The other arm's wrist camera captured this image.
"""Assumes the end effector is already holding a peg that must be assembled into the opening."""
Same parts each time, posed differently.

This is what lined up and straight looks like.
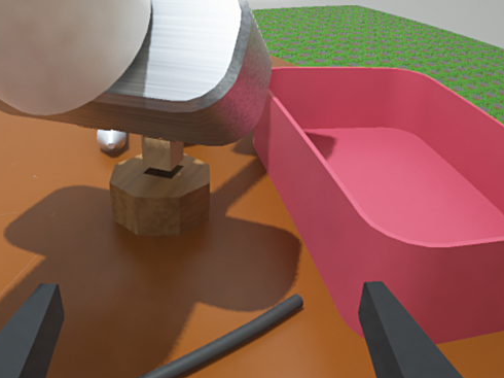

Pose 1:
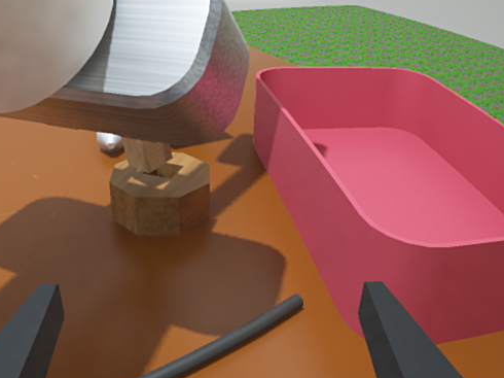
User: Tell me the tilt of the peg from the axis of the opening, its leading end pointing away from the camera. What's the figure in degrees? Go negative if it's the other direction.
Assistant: 5.0

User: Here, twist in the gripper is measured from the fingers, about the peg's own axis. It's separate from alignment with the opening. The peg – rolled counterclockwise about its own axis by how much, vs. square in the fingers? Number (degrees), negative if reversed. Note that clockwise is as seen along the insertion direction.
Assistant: -21.4

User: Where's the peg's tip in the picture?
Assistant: (150, 161)

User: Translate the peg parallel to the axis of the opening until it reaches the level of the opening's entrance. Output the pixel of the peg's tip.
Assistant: (151, 179)

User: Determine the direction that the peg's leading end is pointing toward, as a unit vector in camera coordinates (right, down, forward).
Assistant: [0.19, 0.81, 0.56]

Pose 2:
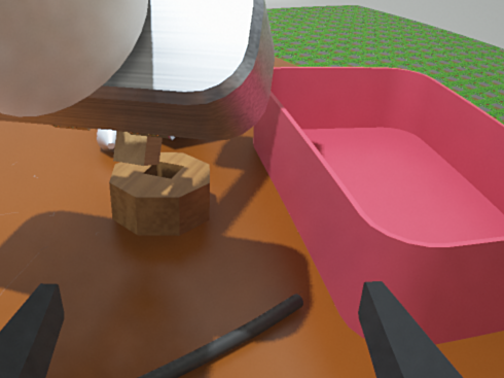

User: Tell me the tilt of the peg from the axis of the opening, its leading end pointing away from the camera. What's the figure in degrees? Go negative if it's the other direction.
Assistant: -19.1

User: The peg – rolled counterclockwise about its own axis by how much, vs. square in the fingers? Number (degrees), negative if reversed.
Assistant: -7.1

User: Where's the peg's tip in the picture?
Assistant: (136, 162)

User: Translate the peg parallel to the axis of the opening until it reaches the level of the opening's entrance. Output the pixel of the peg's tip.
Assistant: (138, 194)

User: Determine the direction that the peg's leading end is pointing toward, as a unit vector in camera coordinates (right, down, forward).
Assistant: [-0.11, 0.98, 0.17]

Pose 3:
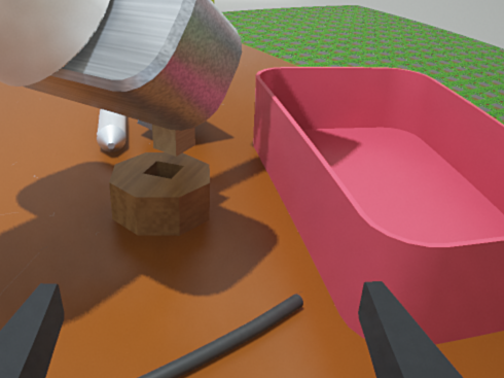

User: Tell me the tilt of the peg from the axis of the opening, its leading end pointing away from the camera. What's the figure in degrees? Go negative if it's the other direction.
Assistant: 3.3

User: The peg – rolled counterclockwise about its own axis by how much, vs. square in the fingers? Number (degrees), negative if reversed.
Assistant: 0.0

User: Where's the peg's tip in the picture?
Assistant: (174, 146)

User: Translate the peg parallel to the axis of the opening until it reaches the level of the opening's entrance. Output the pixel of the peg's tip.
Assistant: (174, 159)

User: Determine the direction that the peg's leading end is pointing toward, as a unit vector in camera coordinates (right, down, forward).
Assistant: [0.04, 0.84, 0.54]

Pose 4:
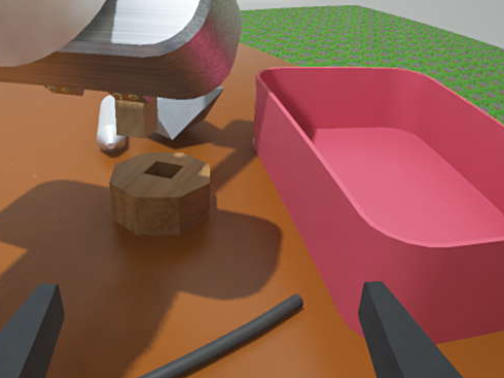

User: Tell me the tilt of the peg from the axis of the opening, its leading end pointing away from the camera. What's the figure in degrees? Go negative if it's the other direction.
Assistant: -4.3

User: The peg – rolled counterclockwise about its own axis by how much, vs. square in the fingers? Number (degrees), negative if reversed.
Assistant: -0.1

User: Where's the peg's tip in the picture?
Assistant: (137, 132)

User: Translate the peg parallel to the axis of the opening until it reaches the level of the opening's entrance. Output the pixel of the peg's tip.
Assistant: (139, 168)

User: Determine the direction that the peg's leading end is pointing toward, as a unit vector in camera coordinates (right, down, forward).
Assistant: [0.02, 0.91, 0.42]

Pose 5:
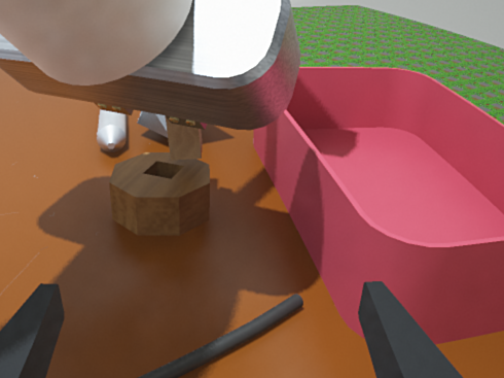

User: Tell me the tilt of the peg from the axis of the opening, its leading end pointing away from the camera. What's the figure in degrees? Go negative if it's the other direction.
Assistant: 2.9

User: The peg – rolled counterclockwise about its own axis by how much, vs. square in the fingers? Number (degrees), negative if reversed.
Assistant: 20.9

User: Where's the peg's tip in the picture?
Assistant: (186, 152)

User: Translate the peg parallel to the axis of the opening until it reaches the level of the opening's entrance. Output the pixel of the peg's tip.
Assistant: (187, 163)

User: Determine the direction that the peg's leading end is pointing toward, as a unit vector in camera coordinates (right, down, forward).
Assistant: [0.12, 0.84, 0.53]
